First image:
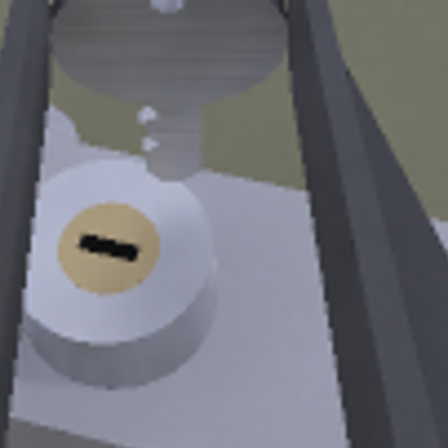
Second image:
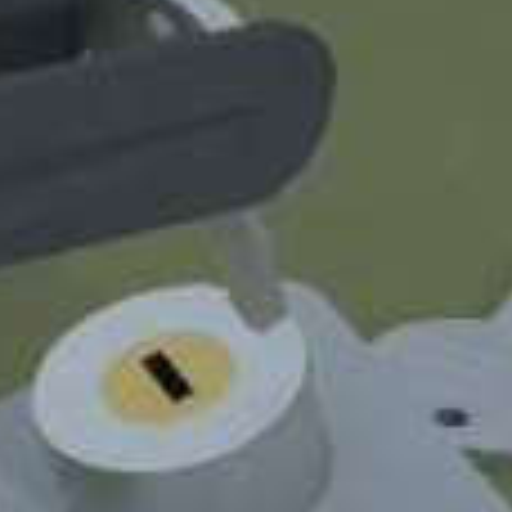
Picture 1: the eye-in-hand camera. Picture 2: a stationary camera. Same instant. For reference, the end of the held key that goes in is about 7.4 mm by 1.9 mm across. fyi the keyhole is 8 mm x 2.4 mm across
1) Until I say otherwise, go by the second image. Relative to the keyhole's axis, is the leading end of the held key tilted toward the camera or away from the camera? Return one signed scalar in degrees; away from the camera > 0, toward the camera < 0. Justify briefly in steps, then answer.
If it were straight, the held key would be seen about 49° from end-on
It's seen about 45° from end-on
Its tail end leans 49 - 45 = 4° toward the camera, so its leading end points away from the camera
So: +4
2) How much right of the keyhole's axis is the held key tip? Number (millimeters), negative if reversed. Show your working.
Leading end at (261, 324), keyhole at (167, 377)
Gap along the axis ≈ 6.9 mm
Pushed straight in, it lands at (275, 375)
Its miss has a component of 104.1 px right
Scale that way ≈ 10.48 px/mm
Offset = 104.1 / 10.48 = 9.9 mm
So: +9.9
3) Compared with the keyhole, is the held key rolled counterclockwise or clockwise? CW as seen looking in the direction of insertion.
Counterclockwise
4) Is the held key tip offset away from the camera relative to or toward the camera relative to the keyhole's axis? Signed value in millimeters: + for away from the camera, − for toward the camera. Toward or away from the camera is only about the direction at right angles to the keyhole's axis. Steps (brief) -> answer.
The second image: leading end at (261, 324), keyhole at (167, 377)
The first image: leading end at (171, 176), keyhole at (108, 247)
Let g be the gap along the axis, d the offset away from the second image's camera, and s the offset to the right in the second image
s ≈ 9.9 mm
In the second image it looks 2.4 mm out along the axis: 0.75 g + 0.66 d - 0.01 s = 2.4
In the first image it looks 9.8 mm across the axis (right is positive): -0.73 d + 0.69 s = 9.8
Solving: g = 6.9 mm, d = -4.1 mm
So: -4.1
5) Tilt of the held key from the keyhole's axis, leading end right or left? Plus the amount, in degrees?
0 degrees
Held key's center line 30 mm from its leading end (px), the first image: (169, 46)
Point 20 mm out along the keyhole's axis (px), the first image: (92, 167)
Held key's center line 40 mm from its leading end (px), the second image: (176, 25)
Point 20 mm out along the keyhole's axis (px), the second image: (121, 228)
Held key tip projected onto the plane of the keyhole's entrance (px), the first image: (175, 203)
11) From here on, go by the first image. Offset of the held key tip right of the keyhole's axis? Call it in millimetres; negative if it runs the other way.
+9.5
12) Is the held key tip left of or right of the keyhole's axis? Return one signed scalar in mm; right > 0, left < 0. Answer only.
+9.5
